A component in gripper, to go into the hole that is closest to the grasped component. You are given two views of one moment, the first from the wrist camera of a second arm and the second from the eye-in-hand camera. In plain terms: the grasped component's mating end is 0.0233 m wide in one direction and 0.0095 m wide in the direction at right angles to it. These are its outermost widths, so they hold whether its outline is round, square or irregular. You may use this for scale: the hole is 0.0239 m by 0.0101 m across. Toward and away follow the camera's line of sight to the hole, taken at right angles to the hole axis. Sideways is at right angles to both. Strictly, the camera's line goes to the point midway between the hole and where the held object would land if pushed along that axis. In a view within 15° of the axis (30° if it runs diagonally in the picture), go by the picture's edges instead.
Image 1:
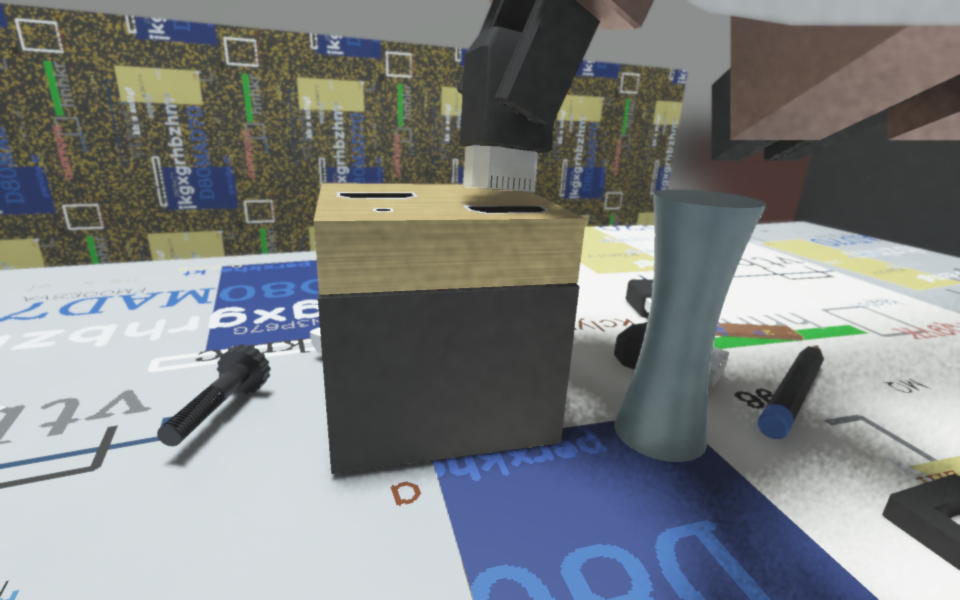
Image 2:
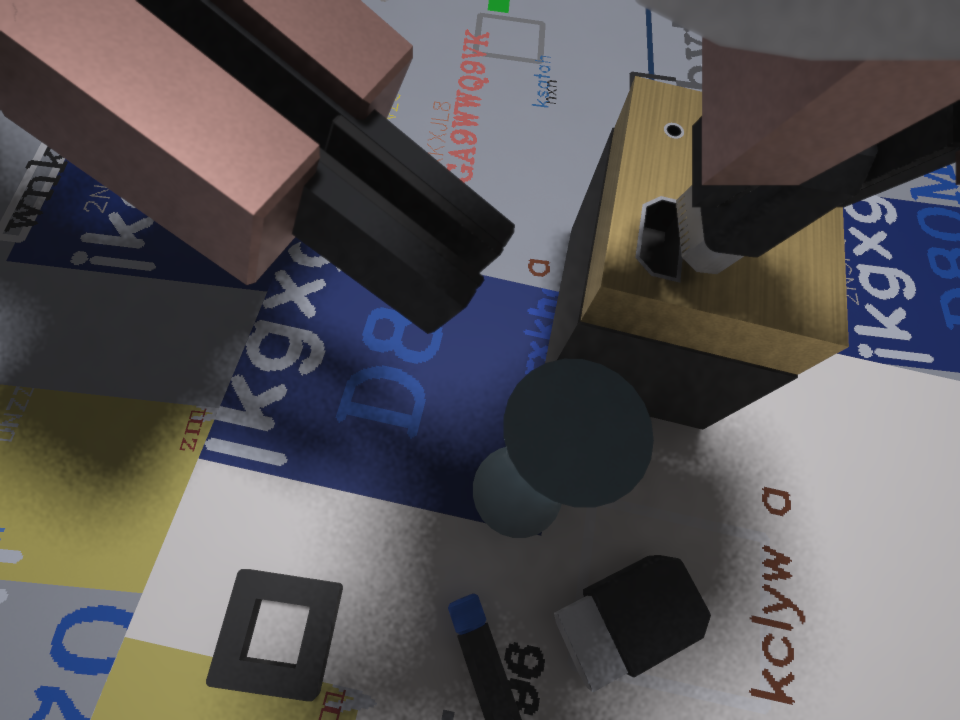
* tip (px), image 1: (502, 190)
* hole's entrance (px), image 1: (508, 209)
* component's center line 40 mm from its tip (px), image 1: (512, 55)
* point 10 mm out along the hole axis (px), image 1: (510, 176)
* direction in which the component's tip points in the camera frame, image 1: [-0.07, 0.98, 0.20]
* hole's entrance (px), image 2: (661, 235)
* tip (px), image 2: (694, 231)
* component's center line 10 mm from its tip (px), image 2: (719, 210)
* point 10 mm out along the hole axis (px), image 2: (677, 212)
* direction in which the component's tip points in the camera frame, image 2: [-0.22, 0.28, 0.94]
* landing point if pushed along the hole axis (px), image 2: (686, 241)
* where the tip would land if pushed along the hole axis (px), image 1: (501, 205)
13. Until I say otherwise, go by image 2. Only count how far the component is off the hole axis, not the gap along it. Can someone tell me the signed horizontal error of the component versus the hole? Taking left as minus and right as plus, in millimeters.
+6.3 mm
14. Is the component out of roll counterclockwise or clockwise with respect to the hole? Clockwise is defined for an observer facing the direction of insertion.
counterclockwise
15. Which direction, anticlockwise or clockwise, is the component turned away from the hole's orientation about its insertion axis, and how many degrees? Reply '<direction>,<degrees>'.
anticlockwise,13
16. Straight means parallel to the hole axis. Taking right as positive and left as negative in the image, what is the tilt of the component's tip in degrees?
-10°
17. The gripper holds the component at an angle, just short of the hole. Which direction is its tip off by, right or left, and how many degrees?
Left, 10 degrees
